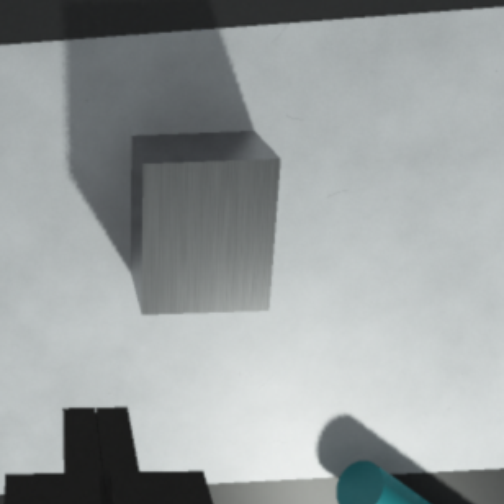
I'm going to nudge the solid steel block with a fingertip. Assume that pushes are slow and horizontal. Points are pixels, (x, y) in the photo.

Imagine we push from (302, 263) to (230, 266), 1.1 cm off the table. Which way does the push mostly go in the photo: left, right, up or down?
left

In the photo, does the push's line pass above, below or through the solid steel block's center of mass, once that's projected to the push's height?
Below it

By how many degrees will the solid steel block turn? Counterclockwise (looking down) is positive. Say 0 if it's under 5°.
-24
